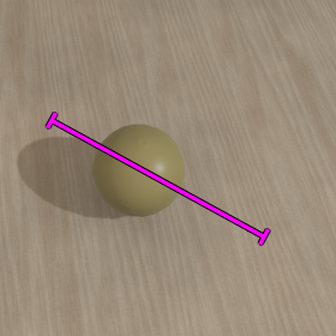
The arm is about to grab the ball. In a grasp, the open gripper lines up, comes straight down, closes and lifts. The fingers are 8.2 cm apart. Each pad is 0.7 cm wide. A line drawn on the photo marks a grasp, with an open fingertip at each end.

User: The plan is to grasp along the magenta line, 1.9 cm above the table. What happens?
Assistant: It's held firmly, and lifts cleanly.
